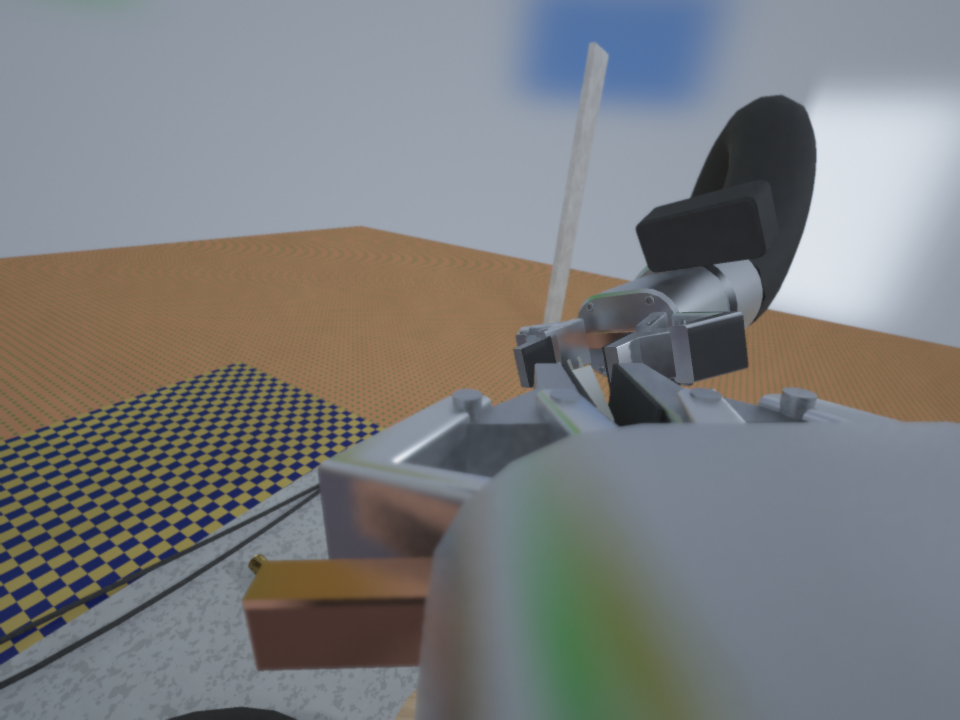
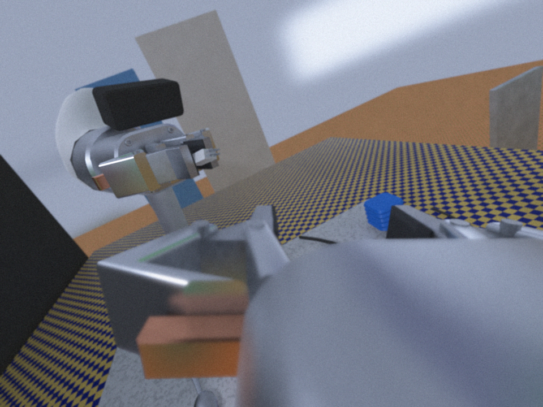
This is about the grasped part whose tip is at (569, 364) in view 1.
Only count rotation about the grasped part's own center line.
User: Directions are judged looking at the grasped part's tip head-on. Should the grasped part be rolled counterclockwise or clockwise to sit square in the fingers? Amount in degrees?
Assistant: Counterclockwise, 20°
